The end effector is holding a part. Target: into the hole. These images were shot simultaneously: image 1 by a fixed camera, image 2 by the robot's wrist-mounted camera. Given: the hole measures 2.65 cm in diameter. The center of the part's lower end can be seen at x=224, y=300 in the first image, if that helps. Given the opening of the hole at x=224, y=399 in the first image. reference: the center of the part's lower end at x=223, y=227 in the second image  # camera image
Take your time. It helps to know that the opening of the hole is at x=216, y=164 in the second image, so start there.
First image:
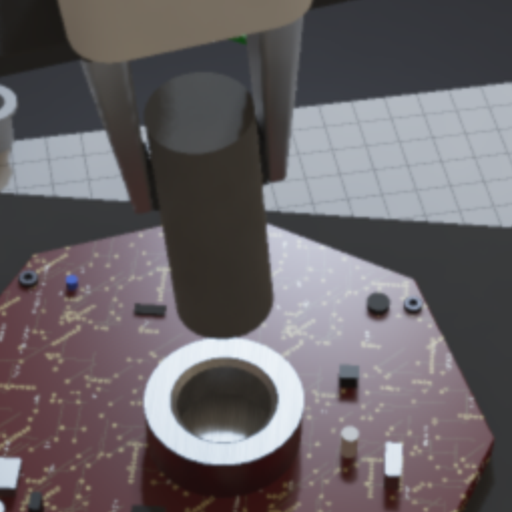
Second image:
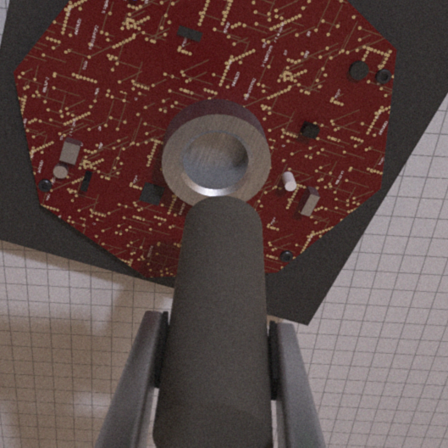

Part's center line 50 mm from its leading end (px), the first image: x=207, y=174
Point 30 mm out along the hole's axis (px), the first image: x=224, y=329
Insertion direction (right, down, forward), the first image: [-0.06, 0.71, 0.70]
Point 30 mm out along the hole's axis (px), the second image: x=220, y=205
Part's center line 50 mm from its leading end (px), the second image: x=216, y=353
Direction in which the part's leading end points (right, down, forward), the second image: [0.12, -0.46, 0.88]
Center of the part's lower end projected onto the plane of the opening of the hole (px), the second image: x=216, y=164
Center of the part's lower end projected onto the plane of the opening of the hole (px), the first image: x=224, y=400
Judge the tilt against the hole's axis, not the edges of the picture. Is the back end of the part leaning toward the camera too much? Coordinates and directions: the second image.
No
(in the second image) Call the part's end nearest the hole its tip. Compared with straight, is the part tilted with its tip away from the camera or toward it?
It's tilted with its tip toward the camera.
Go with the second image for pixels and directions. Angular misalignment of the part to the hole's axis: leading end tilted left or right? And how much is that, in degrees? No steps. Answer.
Right, 6°
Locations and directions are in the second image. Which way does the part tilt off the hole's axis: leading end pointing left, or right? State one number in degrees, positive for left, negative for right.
-6
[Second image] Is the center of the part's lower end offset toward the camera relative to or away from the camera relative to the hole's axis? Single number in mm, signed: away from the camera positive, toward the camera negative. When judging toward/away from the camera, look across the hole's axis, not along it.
0
